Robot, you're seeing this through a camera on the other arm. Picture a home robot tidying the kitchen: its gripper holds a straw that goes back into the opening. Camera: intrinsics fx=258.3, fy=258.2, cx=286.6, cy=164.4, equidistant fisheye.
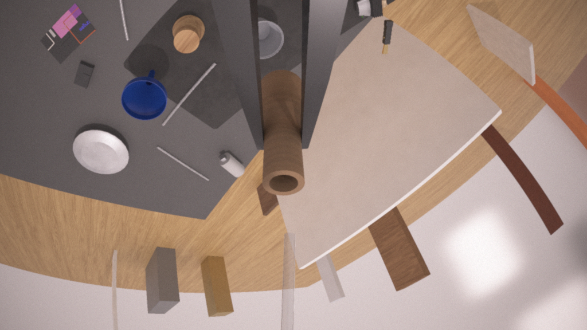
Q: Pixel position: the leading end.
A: [289, 234]
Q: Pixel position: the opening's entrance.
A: [283, 183]
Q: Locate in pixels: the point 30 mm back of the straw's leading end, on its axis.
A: [287, 309]
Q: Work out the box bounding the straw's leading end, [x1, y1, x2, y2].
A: [284, 232, 295, 236]
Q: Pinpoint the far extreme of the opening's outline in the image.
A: [283, 191]
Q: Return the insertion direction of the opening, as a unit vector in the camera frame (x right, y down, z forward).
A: [-0.03, -0.76, 0.65]
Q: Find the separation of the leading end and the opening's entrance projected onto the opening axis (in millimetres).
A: 22.3 mm
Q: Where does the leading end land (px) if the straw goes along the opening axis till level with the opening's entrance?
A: [288, 189]
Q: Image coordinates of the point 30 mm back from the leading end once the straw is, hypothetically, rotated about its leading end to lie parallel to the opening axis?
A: [292, 308]
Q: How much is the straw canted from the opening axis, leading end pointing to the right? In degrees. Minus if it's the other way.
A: 3.3
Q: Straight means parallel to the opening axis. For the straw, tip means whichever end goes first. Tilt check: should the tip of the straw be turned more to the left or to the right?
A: left
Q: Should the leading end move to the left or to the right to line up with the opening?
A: left
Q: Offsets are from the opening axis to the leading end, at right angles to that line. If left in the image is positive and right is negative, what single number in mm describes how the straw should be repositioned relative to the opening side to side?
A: +1.9 mm
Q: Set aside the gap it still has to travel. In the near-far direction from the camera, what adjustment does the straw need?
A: Move it nearer the camera.
